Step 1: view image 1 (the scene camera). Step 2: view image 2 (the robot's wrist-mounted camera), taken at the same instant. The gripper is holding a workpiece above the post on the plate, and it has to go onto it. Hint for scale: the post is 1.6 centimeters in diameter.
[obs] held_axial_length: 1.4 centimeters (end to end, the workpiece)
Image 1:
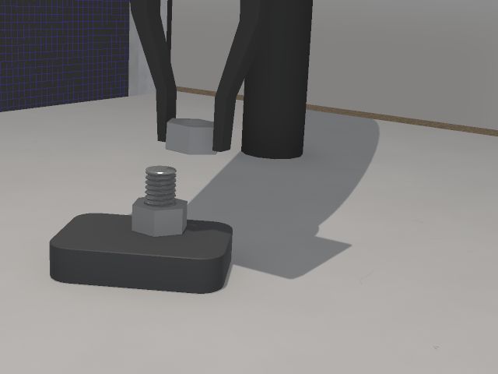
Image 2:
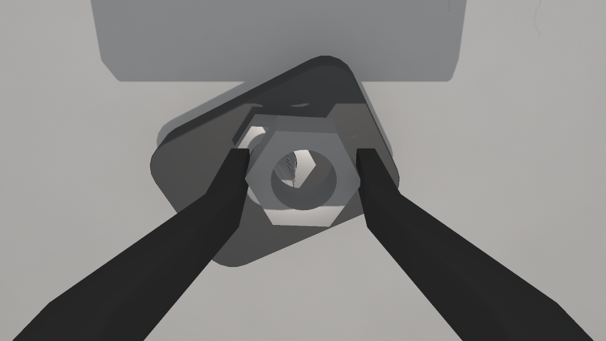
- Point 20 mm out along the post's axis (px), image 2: (264, 219)
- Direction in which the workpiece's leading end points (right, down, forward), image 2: [-0.03, -0.38, 0.92]
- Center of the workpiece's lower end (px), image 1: (192, 149)
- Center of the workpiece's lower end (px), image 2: (302, 161)
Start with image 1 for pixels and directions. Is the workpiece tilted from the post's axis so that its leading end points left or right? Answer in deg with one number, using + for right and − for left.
-2.5
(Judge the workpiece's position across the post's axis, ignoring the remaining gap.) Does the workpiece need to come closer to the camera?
Yes.
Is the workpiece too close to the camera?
No.
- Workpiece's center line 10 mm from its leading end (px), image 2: (303, 175)
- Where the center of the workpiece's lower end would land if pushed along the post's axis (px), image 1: (192, 168)
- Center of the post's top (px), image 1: (161, 168)
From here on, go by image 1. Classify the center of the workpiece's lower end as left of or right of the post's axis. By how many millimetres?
16 mm right
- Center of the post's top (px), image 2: (269, 186)
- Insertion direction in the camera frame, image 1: [-0.05, 0.97, 0.25]
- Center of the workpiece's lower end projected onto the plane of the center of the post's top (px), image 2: (302, 148)
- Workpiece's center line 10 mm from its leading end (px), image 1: (194, 129)
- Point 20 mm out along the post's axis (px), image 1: (162, 129)
